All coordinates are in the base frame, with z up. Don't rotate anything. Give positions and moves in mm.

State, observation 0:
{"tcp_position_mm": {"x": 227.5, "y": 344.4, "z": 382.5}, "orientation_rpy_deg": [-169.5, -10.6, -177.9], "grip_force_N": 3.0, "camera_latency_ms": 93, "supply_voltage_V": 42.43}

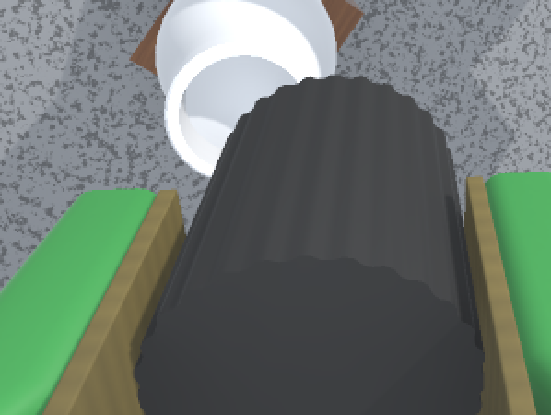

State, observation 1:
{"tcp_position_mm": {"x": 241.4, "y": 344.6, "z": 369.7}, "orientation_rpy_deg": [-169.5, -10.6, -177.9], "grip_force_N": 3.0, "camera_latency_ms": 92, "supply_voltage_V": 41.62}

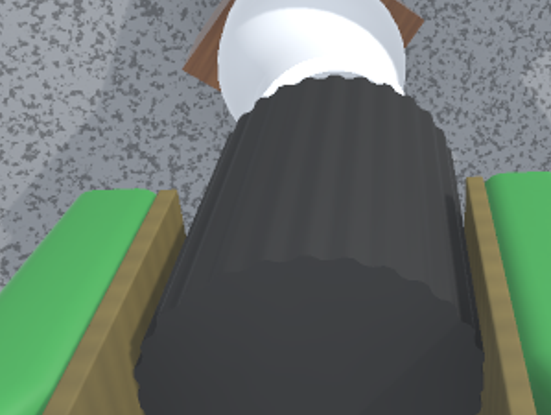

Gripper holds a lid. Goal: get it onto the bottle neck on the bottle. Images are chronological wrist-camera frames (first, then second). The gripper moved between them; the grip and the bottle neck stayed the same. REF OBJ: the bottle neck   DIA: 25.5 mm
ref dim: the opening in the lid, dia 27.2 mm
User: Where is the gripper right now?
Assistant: {"x": 241.4, "y": 344.6, "z": 369.7}

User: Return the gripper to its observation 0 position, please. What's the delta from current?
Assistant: {"x": -13.9, "y": -0.2, "z": 12.8}
